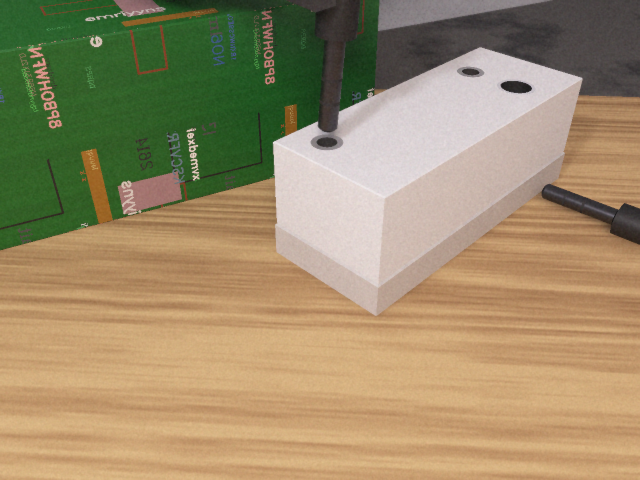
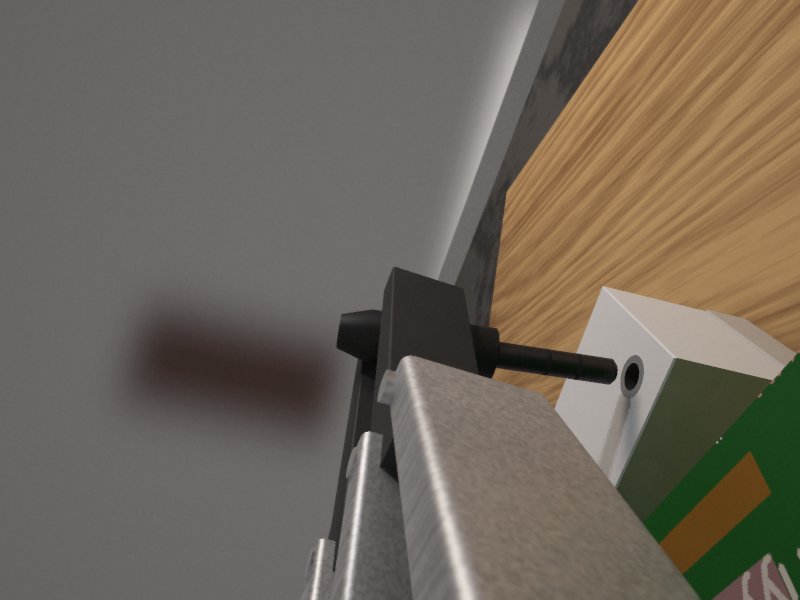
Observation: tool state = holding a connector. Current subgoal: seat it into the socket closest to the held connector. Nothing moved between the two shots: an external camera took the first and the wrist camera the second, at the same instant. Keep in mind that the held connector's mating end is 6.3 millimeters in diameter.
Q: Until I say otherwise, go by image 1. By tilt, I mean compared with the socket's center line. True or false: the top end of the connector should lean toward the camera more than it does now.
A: True
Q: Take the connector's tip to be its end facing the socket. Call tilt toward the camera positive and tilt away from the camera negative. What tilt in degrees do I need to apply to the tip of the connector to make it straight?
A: -3°
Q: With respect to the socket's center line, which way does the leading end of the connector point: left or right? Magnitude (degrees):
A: Left, 4°
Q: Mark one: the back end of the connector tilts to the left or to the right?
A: right
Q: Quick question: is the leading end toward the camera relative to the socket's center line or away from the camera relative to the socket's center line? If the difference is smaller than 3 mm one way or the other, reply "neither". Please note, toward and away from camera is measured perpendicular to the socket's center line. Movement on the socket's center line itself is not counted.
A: neither
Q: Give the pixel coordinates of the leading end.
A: (327, 129)
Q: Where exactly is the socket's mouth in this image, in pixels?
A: (326, 142)
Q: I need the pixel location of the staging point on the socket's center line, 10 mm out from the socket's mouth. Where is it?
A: (327, 114)
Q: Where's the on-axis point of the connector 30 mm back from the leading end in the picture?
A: (335, 35)
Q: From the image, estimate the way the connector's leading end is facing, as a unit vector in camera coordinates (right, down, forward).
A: [-0.07, 0.83, 0.56]
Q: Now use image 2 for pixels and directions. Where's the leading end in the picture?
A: (613, 372)
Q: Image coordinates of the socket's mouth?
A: (631, 376)
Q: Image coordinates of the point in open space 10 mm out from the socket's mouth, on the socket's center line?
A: (593, 367)
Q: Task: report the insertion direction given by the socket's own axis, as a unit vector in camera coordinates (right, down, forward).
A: [0.97, 0.23, 0.10]
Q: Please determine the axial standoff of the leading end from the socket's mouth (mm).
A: 5 mm
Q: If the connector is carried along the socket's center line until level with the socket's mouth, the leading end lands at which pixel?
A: (631, 376)
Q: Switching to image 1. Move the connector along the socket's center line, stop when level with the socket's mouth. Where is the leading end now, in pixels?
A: (327, 142)
